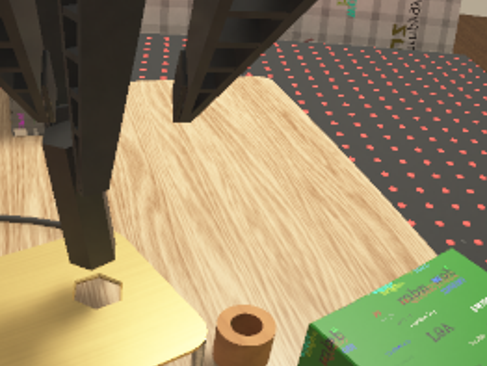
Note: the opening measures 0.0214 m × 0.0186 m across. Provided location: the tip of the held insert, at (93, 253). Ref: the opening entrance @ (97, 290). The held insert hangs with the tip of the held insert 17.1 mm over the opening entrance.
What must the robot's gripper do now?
Tilt the held insert's top 8 degrees right and 3 degrees away from the camera, pivoting on its leading end. Shift the held insert 1.5 mm right and 3.4 mm toward the camera. Then guide it straight in.
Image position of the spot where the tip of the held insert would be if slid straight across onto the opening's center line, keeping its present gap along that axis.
(96, 258)
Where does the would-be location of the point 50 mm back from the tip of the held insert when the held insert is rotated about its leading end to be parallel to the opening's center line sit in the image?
(91, 142)
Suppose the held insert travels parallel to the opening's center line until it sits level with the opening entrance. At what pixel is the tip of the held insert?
(93, 285)
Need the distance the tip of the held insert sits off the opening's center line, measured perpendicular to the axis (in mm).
3.7 mm
